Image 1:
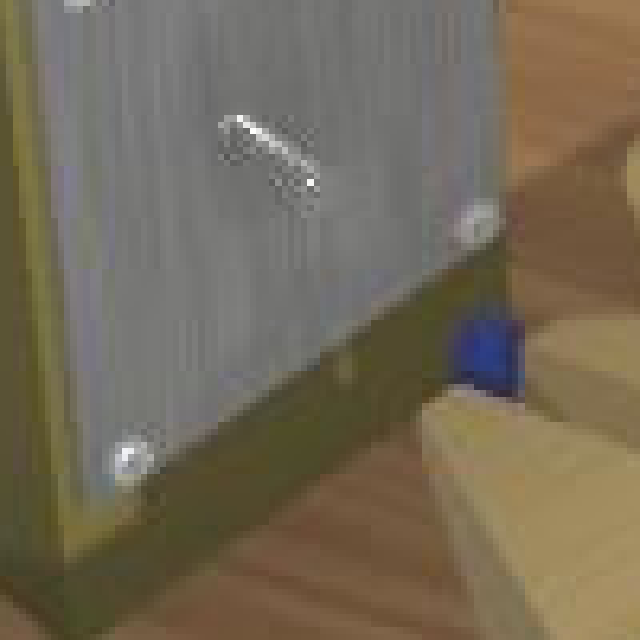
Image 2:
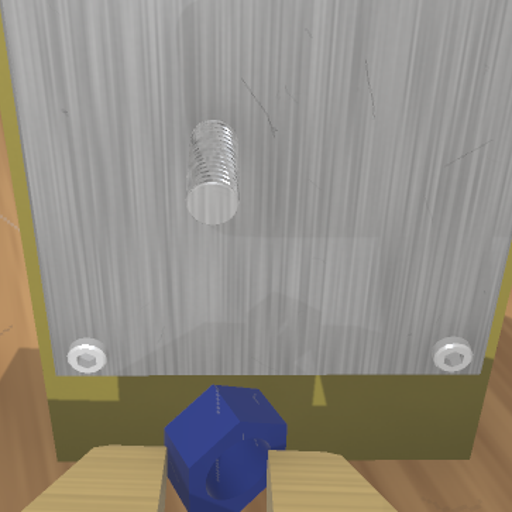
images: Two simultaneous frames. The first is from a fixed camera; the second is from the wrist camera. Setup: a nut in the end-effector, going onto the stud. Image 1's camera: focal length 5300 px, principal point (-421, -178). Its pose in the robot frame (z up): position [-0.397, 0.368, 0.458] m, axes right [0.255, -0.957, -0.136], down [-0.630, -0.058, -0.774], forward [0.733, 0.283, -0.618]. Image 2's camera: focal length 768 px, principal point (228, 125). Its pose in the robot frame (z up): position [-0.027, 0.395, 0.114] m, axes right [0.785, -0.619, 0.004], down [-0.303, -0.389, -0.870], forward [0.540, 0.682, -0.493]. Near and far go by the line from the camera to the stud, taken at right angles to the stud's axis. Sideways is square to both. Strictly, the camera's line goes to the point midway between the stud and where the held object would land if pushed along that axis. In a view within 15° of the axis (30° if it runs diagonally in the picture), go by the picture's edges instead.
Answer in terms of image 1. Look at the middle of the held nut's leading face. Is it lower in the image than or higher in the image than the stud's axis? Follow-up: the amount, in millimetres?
Lower, 5.6 mm
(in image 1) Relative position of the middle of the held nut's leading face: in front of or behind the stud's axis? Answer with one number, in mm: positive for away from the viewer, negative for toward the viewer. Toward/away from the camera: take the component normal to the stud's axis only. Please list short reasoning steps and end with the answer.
Image 1: leading end at (464, 360), stud at (319, 195)
Image 2: leading end at (211, 428), stud at (212, 204)
Let g be the gap along the axis, d the offset away from image 1's camera, and s the offset downward in image 1
s ≈ 5.6 mm
In image 1 it looks 22.2 mm out along the axis: 0.83 g + 0.55 d = 22.2
In image 2 it looks 0.2 mm across the axis (right is positive): 0.59 d - 0.81 s = 0.2
Solving: g = 21.4 mm, d = 8.0 mm
So: 8.0
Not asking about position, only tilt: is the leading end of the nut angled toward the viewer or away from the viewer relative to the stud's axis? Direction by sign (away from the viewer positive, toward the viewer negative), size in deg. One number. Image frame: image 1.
-14
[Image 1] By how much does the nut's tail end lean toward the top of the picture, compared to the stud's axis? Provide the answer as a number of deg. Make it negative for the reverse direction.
26
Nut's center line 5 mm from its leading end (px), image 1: (510, 367)
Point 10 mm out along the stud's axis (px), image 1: (385, 241)
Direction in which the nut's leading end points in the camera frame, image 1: [-0.90, -0.11, 0.43]
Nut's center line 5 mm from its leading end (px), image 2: (238, 468)
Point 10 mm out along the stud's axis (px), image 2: (211, 264)
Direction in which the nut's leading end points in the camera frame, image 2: [-0.49, -0.38, 0.79]
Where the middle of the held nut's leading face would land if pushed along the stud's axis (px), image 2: (213, 274)
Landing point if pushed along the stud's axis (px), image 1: (324, 262)
